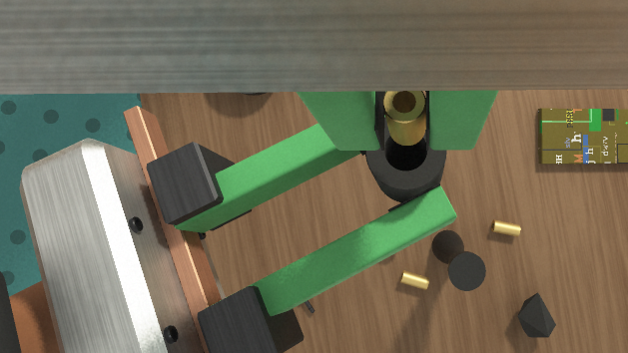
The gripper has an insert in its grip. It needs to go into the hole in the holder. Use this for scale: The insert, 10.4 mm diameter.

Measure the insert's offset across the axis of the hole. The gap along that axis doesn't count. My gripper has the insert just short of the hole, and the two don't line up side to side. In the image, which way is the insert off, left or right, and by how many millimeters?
Right, 0.9 mm
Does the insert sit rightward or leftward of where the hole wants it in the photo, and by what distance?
Rightward, 0.9 mm
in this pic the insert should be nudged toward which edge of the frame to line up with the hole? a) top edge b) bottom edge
b
